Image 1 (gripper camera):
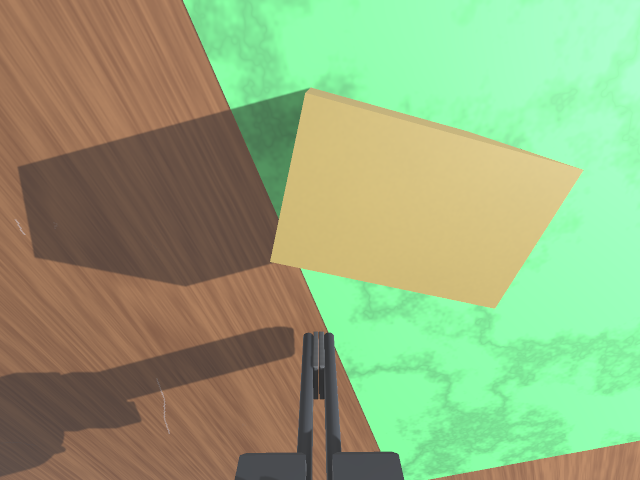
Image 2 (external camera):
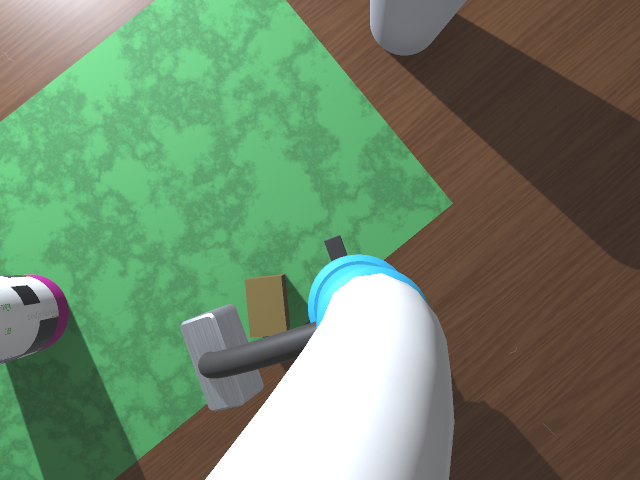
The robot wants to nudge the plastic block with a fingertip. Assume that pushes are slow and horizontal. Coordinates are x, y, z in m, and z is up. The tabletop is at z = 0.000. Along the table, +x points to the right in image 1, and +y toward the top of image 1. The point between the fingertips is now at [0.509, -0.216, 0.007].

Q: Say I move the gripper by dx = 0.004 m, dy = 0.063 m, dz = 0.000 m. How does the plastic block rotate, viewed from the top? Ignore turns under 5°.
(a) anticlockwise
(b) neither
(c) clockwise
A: c

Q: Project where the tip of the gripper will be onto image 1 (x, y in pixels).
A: [335, 156]

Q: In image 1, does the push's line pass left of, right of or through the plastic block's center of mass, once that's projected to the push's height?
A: Left of it

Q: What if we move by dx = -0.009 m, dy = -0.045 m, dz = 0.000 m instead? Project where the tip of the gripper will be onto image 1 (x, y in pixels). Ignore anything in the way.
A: [296, 430]

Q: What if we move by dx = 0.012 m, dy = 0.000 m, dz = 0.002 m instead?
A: [353, 350]

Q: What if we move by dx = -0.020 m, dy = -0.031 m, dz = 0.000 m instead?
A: [265, 407]

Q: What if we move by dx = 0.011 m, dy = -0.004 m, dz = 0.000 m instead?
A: [349, 354]
